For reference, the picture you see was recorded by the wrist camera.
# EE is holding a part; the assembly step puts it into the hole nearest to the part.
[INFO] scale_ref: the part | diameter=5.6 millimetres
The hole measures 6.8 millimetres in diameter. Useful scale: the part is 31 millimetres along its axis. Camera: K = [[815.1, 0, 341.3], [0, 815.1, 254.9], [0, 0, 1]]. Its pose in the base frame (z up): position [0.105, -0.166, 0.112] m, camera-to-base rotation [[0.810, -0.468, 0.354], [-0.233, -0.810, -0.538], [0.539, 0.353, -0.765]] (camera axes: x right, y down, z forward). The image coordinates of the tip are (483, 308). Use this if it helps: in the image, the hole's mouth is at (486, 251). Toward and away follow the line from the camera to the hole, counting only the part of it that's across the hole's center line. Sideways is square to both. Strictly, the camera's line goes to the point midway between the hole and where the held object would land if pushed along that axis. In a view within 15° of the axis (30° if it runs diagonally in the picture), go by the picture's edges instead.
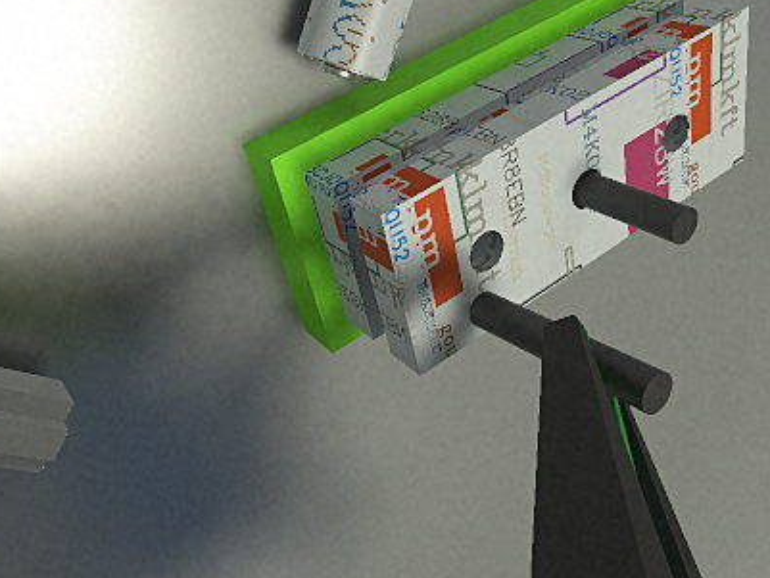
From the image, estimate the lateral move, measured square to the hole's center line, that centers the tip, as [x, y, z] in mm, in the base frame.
[4.4, 7.0, 0.0]
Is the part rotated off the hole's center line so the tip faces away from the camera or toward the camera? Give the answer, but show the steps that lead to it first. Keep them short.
Tip at (483, 308)
30 mm back along its center line: (650, 390)
If it were straight, that would be at (646, 407)
The difference has a component of 4.7 px toward the camera
At about 4.08 px/mm, that's 4.7 / 4.08 = 1.2 mm
Its rear end leans asin(1.2 / 30) = 2° that way, so its tip points away from the camera
Answer: Away
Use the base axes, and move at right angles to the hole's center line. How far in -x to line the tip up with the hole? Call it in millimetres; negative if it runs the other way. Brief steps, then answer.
Move down in the image ≈ -7.8 mm, along [-0.78, -0.62, 0.00]
Move away from the camera ≈ -2.7 mm, along [0.62, -0.78, 0.00]
x: -7.8 × -0.78 + -2.7 × 0.62 = 4.4 mm
Answer: -4.4
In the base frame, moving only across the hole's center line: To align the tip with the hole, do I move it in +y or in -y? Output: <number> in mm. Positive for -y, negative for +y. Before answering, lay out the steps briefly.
Move down in the image ≈ -7.8 mm, along [-0.78, -0.62, 0.00]
Move away from the camera ≈ -2.7 mm, along [0.62, -0.78, 0.00]
y: -7.8 × -0.62 + -2.7 × -0.78 = 6.9 mm
Answer: -6.9
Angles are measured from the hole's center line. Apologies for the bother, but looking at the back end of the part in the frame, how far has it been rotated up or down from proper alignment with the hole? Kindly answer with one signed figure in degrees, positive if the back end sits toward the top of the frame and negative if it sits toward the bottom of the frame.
+4°
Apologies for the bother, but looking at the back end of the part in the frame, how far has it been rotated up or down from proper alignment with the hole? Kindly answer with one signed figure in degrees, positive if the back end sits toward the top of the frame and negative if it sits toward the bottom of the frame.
+4°
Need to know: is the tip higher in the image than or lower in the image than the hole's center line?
Lower
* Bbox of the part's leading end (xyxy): [469, 291, 497, 326]
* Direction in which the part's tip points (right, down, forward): [-0.54, -0.28, 0.79]
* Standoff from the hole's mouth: 2.6 mm
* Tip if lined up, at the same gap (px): (498, 257)
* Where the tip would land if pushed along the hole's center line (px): (471, 302)
